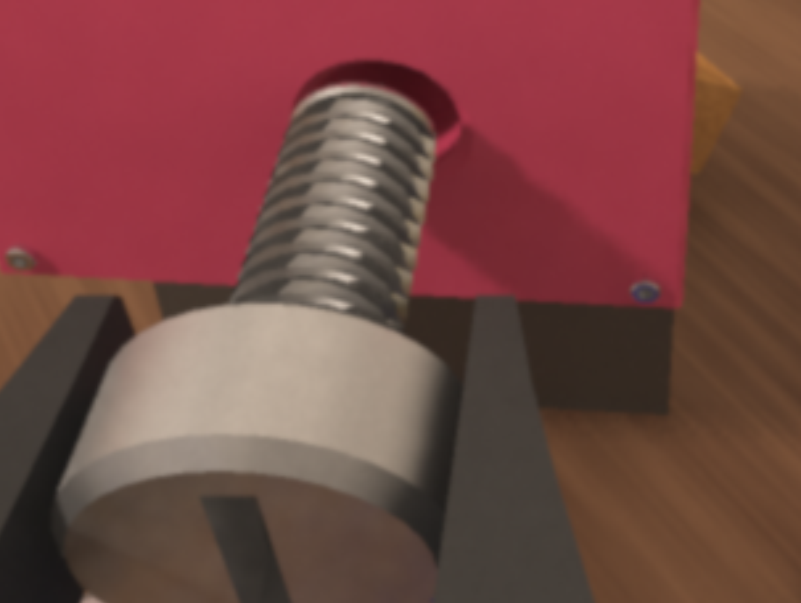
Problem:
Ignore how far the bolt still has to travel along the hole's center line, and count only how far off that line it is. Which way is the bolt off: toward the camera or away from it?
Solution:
Toward the camera, 1.3 mm.
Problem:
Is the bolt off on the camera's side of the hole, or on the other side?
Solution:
the camera's side
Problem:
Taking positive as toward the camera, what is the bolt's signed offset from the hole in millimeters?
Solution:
+1.3 mm
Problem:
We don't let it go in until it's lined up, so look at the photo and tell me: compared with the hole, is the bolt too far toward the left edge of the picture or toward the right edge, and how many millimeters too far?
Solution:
Toward the left edge, 2.1 mm
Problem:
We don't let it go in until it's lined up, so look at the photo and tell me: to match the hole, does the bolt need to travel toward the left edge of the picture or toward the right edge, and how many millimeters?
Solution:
Toward the right edge, 2.1 mm
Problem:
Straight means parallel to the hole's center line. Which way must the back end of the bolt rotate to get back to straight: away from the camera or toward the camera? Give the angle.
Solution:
Toward the camera, 3°
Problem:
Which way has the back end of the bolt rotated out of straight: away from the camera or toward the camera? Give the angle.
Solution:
Away from the camera, 3°
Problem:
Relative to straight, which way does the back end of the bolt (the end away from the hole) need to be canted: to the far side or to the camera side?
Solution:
Camera side
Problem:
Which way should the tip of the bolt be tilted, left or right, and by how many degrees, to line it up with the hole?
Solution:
Right, 4 degrees
